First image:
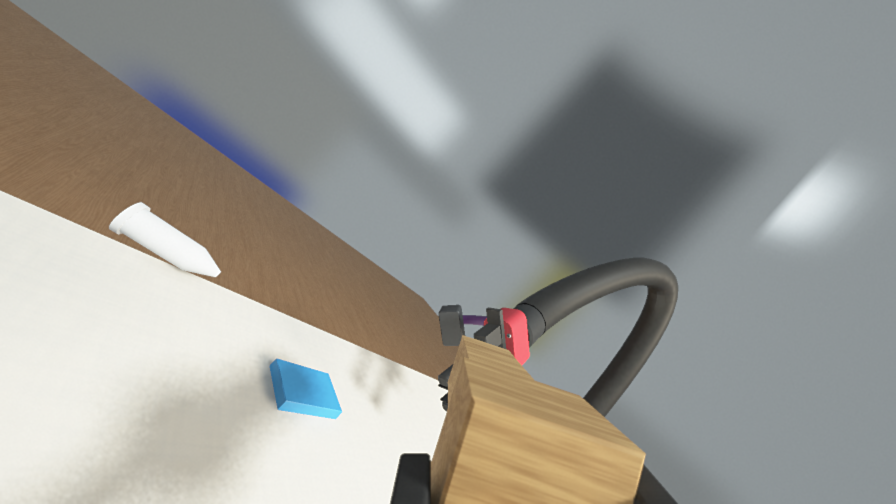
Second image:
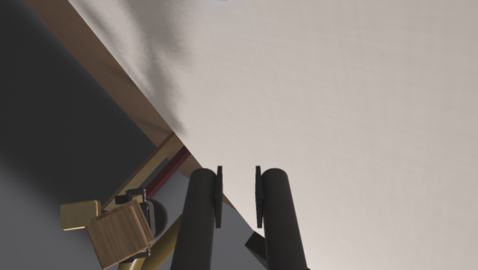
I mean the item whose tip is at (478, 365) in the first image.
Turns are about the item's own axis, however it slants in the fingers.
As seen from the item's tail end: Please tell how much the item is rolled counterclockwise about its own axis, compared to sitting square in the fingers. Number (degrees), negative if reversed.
-18
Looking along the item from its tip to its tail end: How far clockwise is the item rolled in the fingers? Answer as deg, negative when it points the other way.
-18
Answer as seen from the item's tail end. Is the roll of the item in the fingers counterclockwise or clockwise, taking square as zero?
clockwise
